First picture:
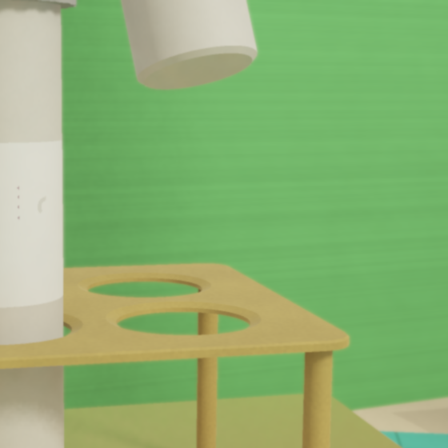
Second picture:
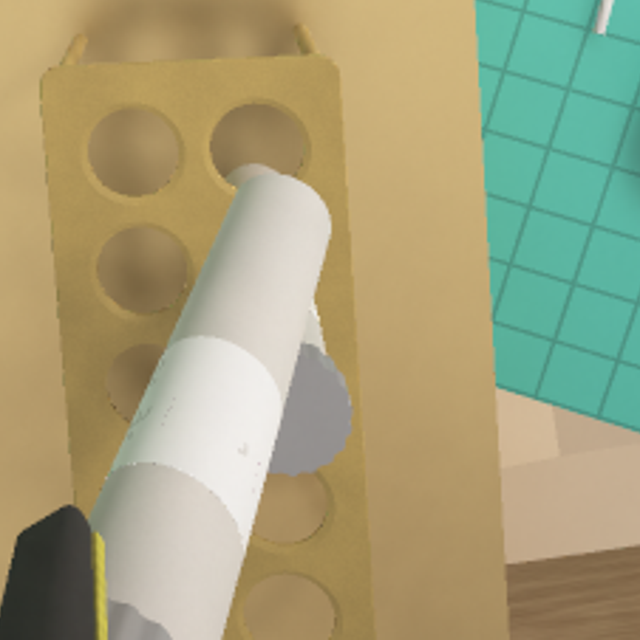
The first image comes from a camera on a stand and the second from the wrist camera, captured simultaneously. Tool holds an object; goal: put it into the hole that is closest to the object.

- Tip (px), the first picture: (198, 72)
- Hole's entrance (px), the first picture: (183, 317)
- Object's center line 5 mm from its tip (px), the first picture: (192, 46)
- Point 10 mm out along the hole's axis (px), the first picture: (183, 265)
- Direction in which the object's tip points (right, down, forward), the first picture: [0.20, 0.97, -0.11]
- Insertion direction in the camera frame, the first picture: [-0.01, 0.99, 0.14]
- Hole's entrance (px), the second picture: (256, 149)
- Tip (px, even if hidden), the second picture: (281, 215)
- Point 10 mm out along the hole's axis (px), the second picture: (259, 163)
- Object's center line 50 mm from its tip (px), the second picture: (227, 365)
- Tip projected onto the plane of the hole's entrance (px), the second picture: (267, 143)
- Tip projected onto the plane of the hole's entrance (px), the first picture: (195, 320)

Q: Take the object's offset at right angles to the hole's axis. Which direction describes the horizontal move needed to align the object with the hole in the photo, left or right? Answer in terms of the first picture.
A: Left

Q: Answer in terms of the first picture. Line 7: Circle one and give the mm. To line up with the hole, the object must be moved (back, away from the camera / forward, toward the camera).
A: Back, away from the camera, 2 mm

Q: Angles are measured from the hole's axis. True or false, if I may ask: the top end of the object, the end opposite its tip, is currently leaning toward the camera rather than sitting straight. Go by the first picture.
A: False

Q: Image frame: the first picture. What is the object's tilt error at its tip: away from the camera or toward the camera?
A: The tip is off by 14° toward the camera.

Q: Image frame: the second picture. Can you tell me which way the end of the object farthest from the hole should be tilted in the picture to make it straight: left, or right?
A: Right

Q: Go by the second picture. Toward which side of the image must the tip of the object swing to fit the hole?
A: Left

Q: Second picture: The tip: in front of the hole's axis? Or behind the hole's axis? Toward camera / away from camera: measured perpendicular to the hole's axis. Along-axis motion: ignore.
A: In front

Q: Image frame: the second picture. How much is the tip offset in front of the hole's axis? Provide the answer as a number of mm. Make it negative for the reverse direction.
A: +1
